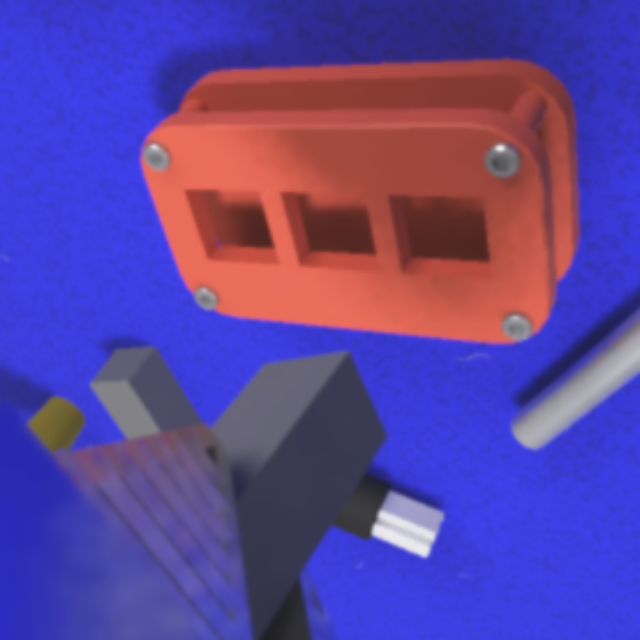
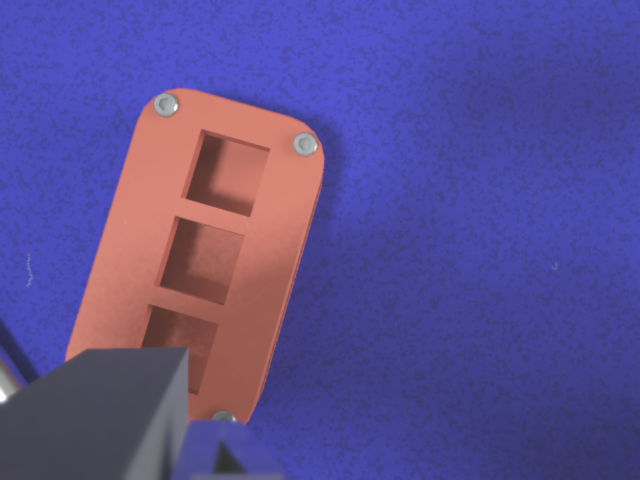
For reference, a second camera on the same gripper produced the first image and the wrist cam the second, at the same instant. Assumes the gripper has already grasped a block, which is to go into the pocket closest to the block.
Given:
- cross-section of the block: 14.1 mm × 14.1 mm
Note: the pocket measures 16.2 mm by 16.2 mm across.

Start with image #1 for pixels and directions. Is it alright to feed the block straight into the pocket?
Not yet. Swing the block's rear end 4 degrees right and 7 degrees to the far side, pivoting on its tip. Turn it 16 degrees clockwise, as seen from its rear end. Shift the block 3.1 mm right and 5.3 mm to the far side. Then slide it straight in.
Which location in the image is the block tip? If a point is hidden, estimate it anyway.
(327, 397)
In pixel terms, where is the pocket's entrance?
(440, 238)
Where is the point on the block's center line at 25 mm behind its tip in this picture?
(242, 513)
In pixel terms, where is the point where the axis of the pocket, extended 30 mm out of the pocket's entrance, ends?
(375, 355)
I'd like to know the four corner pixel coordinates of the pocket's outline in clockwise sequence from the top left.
(387, 195), (483, 198), (492, 280), (402, 273)
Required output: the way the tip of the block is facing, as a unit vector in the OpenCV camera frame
[0.48, -0.60, 0.64]
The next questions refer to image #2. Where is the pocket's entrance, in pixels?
(172, 349)
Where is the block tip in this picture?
(138, 396)
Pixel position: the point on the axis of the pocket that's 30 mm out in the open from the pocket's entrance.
(131, 368)
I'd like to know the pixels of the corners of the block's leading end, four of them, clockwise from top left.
(91, 351), (185, 349), (184, 440), (90, 444)
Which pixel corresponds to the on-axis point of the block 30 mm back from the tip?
(90, 467)
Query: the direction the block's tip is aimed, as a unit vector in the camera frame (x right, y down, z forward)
[-0.14, 0.02, 0.99]
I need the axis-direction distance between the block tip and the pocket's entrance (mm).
46.0 mm
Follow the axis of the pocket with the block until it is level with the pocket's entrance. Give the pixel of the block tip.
(199, 357)
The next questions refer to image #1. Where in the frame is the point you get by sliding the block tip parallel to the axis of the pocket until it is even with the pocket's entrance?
(436, 207)
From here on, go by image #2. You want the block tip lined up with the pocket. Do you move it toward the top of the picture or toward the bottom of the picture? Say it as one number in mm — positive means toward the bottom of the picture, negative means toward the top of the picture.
-1.8
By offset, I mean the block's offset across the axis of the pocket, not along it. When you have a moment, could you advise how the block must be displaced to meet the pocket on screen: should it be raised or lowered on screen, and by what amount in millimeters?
Raised, 1.8 mm
